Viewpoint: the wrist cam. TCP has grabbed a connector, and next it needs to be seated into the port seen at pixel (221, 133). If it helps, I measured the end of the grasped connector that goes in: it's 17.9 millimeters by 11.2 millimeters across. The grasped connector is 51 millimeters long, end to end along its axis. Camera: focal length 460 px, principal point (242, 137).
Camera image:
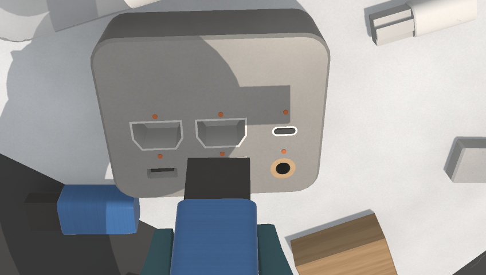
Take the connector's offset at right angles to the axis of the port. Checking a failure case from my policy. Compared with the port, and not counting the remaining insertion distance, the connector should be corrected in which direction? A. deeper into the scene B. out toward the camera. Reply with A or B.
A
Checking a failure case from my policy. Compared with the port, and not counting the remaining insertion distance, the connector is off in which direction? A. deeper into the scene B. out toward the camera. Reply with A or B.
B
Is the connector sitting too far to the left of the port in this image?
Yes
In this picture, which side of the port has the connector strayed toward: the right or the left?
It has strayed toward the left.
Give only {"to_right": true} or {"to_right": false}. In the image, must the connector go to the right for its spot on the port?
{"to_right": true}
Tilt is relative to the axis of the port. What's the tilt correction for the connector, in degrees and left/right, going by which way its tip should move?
2.8° left
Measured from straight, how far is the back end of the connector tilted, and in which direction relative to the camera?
16.6°, away from the camera
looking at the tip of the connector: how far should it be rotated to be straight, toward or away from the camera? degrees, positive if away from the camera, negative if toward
+16.6°
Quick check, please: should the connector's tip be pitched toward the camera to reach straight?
No
